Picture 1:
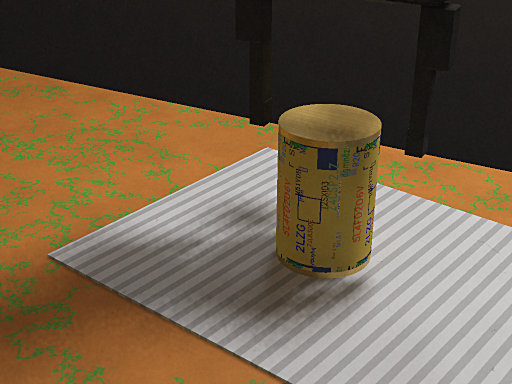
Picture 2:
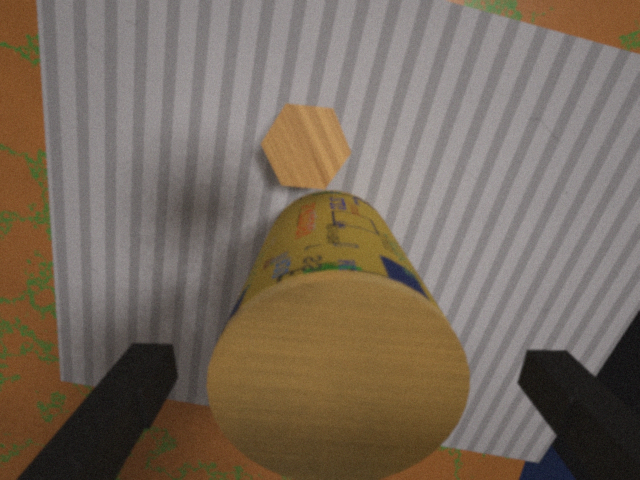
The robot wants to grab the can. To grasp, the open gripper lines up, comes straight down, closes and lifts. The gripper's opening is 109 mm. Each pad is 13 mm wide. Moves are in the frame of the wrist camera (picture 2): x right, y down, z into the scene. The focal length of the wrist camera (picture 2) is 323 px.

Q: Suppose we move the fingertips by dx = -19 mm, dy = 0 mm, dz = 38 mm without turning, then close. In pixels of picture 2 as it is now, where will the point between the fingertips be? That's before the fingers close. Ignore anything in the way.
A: (296, 329)

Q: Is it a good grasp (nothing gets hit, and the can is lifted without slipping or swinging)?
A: Yes.

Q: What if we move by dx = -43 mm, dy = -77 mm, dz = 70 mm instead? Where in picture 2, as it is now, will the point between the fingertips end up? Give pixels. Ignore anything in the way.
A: (256, 168)

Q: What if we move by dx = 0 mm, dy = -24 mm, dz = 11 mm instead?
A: (346, 281)

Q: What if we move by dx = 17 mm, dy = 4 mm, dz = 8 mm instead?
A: (397, 367)

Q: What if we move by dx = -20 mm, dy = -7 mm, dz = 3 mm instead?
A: (285, 338)

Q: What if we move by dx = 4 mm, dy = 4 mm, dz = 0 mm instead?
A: (362, 375)

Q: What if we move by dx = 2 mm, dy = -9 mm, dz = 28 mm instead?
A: (347, 315)

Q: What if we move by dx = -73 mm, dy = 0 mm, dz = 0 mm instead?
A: (116, 364)
